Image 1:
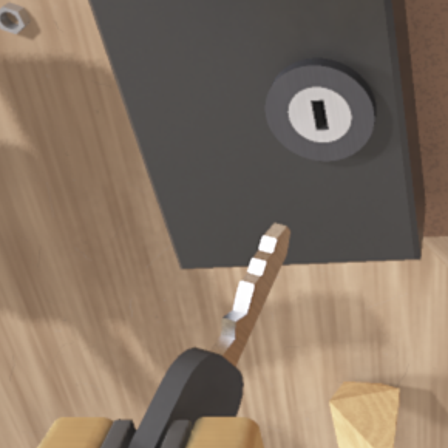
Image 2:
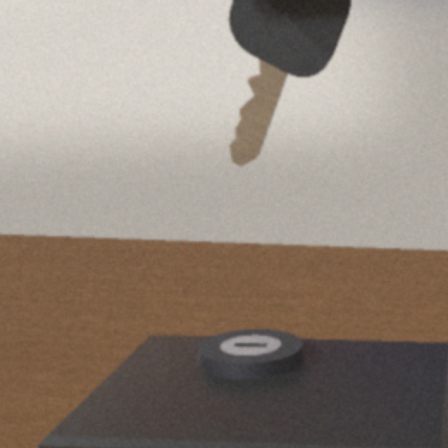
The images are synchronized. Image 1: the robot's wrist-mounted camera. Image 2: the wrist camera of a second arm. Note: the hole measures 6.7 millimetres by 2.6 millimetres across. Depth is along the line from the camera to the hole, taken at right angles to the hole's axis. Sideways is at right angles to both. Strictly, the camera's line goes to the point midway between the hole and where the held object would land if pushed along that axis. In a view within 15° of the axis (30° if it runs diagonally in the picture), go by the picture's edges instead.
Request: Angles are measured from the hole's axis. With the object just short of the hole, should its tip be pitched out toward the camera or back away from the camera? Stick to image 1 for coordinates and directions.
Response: Back away from the camera

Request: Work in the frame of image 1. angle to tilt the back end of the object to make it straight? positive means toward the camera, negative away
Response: +31°

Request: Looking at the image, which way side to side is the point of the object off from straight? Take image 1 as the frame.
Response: Right

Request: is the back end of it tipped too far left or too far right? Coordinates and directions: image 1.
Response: left
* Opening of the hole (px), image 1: [319, 115]
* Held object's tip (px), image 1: [282, 227]
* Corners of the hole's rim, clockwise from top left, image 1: [310, 100], [323, 99], [329, 129], [316, 130]
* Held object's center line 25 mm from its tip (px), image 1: [207, 388]
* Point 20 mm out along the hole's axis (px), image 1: [299, 170]
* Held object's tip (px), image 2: [238, 162]
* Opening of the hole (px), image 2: [250, 345]
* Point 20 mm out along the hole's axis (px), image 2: [244, 248]
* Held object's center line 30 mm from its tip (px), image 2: [289, 13]
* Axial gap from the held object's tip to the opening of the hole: 36.3 mm
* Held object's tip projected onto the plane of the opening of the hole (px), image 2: [250, 343]
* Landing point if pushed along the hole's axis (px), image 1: [323, 114]
